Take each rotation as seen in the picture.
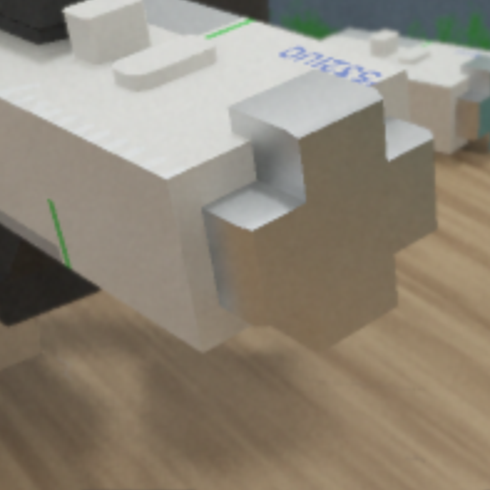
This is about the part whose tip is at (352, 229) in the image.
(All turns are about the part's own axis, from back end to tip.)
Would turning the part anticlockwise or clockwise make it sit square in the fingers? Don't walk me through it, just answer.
clockwise
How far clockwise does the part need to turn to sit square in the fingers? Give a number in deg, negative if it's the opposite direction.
6
